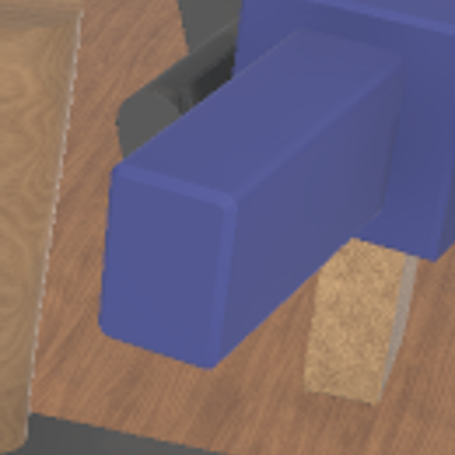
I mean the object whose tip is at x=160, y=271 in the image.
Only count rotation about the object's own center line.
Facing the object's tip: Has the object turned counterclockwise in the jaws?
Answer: No
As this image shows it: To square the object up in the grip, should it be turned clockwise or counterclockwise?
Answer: Counterclockwise
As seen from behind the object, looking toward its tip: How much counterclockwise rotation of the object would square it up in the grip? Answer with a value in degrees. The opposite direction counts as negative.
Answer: -20
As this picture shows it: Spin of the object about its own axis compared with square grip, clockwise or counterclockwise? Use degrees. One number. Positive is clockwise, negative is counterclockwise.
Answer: 20
